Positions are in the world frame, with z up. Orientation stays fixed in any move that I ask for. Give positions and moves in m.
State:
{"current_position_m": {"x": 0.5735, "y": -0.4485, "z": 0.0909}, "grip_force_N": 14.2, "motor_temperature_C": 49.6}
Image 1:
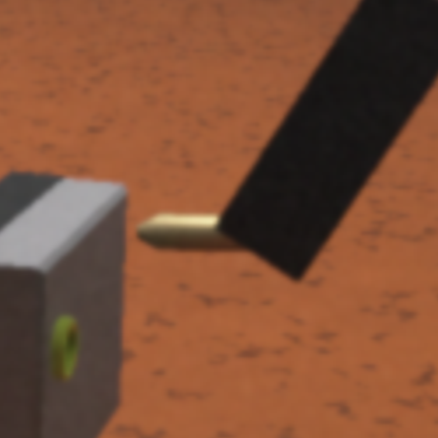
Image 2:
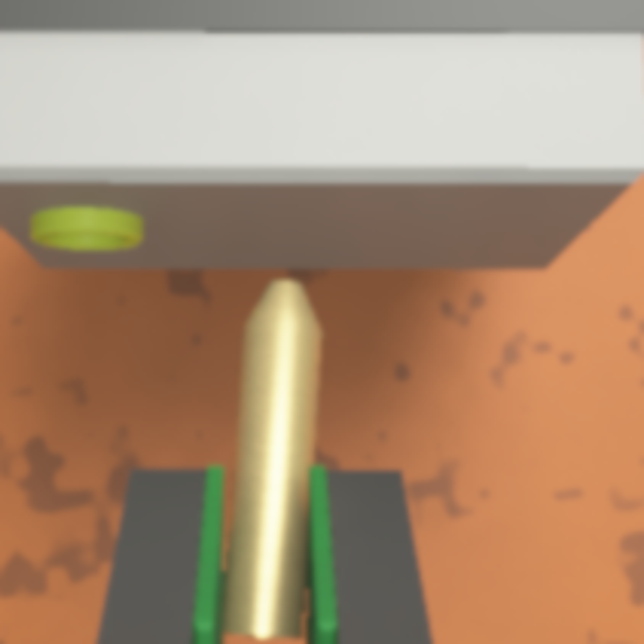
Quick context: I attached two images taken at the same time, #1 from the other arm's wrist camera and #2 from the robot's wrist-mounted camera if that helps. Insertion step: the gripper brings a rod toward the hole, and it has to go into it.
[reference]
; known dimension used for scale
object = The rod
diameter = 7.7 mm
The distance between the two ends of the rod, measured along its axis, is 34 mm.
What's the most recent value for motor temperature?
49.6 C
